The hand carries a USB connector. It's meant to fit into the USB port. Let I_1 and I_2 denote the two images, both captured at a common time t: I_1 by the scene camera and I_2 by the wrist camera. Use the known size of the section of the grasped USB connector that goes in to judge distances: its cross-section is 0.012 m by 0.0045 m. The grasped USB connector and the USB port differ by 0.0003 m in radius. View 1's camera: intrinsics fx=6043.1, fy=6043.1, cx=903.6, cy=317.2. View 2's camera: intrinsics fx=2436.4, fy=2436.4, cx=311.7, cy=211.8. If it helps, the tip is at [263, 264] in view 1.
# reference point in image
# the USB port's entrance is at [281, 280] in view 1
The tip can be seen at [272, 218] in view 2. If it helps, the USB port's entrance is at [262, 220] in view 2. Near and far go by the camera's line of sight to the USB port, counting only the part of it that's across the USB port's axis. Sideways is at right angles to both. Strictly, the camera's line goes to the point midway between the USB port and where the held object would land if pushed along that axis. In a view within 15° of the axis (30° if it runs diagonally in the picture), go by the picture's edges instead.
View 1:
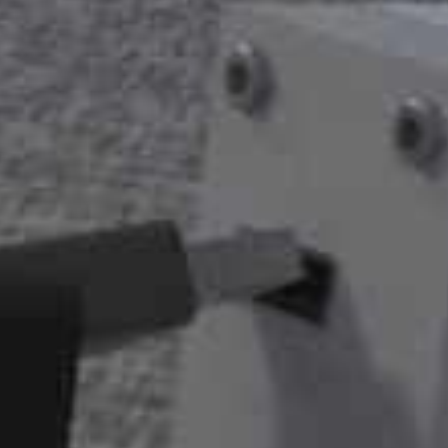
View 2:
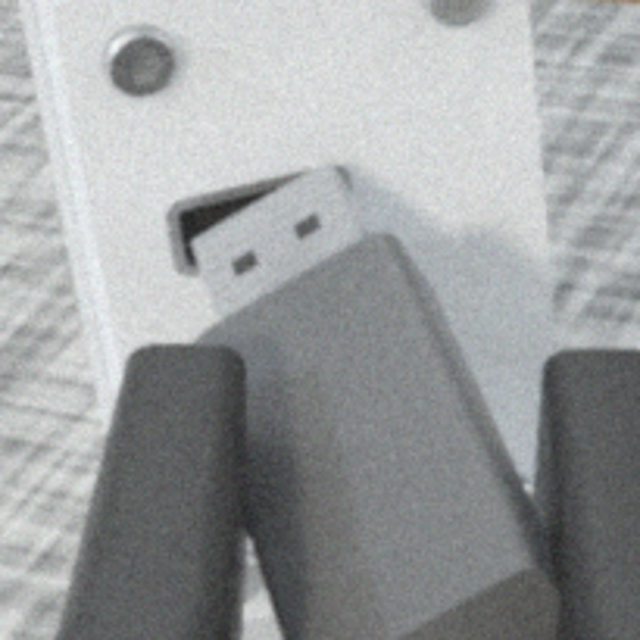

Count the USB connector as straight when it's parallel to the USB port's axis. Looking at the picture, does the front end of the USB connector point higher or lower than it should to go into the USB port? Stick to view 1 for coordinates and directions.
higher
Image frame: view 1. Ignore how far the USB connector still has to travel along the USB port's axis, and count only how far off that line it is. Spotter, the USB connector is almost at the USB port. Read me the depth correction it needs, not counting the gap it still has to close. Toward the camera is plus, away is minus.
-1 mm
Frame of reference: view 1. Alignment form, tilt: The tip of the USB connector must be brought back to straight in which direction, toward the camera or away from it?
The tip must be brought back 3° away from the camera.
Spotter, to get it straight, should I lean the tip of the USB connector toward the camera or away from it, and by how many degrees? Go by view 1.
Away from the camera, 3°
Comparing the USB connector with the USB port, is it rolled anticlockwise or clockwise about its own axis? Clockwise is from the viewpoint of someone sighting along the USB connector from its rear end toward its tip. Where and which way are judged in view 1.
Anticlockwise
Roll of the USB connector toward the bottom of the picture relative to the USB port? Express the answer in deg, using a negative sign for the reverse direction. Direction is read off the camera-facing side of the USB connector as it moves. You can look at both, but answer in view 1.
-23
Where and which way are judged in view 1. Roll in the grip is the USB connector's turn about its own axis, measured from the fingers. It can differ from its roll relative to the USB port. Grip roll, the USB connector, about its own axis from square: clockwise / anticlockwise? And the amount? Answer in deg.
Anticlockwise, 28°
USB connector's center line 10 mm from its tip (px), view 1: [160, 282]
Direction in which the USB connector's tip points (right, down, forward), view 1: [0.76, -0.15, 0.63]
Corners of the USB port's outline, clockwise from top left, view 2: [176, 210], [338, 173], [346, 230], [186, 268]
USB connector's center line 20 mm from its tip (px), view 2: [340, 391]
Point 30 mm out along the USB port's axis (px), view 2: [366, 437]
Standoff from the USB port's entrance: 2 mm
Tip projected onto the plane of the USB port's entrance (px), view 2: [265, 203]
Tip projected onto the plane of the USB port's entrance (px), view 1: [286, 264]
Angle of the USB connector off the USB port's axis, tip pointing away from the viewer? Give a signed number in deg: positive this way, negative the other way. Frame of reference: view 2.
-8
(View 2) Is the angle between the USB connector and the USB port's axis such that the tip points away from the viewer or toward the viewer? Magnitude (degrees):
Toward, 8°
